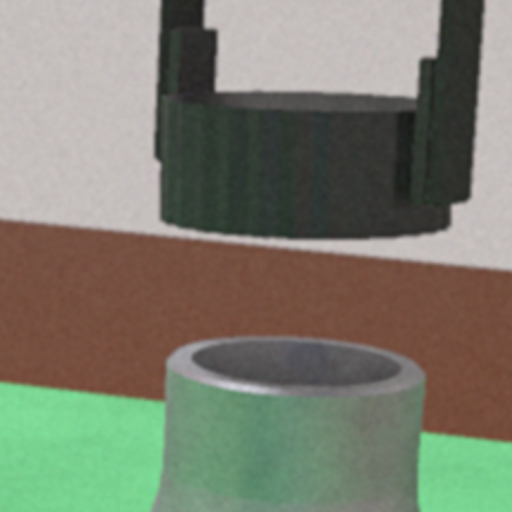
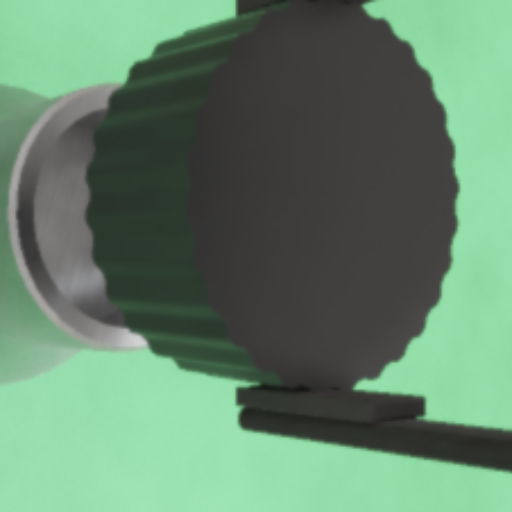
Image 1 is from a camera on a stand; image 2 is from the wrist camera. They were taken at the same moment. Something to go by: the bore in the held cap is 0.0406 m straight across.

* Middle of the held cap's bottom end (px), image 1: [305, 221]
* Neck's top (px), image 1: [296, 362]
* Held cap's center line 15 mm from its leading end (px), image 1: [307, 124]
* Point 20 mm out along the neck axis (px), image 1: [303, 235]
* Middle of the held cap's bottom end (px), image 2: [229, 204]
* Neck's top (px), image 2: [130, 217]
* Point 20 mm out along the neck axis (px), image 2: [218, 206]
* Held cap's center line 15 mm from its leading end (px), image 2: [315, 199]
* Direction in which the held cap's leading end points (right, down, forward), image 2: [-0.58, -0.05, 0.81]
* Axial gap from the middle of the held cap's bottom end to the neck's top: 22.2 mm
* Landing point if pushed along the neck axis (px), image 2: [129, 216]
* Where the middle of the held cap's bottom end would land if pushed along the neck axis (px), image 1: [297, 362]
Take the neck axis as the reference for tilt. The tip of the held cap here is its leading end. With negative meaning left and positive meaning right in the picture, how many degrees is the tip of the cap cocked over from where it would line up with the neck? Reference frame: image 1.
2°
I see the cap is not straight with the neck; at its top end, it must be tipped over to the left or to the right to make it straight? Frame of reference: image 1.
It must be tipped to the right.
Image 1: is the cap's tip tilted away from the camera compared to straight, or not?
no
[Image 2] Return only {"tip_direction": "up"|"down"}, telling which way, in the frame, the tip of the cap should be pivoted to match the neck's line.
{"tip_direction": "down"}
